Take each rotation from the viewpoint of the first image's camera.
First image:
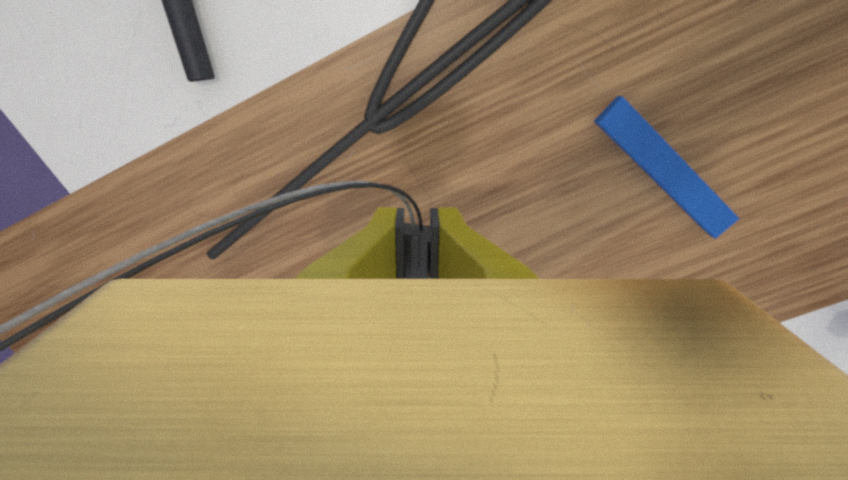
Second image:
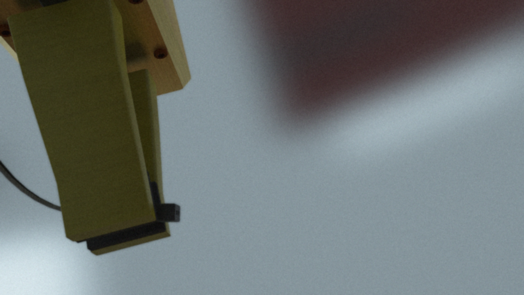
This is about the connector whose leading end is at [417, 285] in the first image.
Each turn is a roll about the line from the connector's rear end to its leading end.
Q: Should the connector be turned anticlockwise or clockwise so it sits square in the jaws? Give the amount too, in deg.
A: anticlockwise, 11 deg
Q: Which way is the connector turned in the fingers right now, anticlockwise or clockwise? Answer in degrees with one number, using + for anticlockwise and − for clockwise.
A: -11
